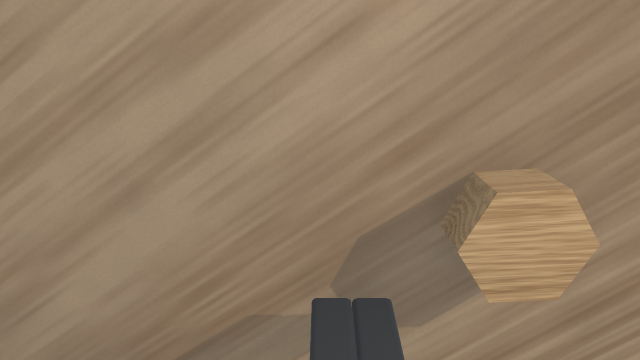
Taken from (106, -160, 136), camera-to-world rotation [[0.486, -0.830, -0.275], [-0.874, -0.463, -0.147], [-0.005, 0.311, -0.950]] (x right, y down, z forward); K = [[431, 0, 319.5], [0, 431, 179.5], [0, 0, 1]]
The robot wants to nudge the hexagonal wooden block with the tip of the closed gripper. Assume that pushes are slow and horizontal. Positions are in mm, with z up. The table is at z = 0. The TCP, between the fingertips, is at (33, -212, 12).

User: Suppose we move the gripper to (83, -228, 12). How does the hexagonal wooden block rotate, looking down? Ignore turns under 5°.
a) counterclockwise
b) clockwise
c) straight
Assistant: b

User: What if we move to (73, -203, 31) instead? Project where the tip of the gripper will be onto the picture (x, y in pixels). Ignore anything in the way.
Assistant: (404, 232)

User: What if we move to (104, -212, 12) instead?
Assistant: (473, 132)
